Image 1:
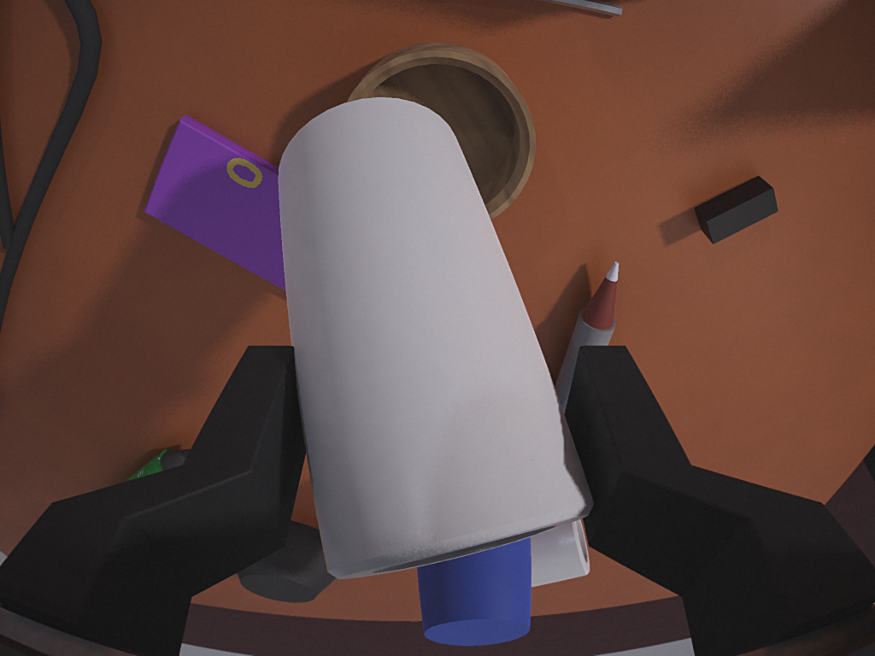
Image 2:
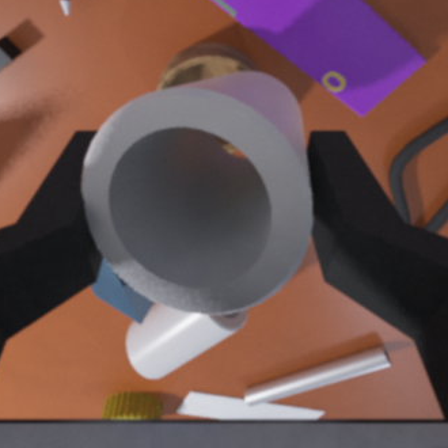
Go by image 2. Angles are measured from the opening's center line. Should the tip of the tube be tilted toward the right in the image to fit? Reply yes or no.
no
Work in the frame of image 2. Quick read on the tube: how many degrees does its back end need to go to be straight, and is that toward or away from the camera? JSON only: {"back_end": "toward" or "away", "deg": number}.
{"back_end": "away", "deg": 23}
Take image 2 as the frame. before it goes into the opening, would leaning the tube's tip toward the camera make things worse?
no
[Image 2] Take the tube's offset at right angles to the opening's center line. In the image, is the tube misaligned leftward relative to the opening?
No
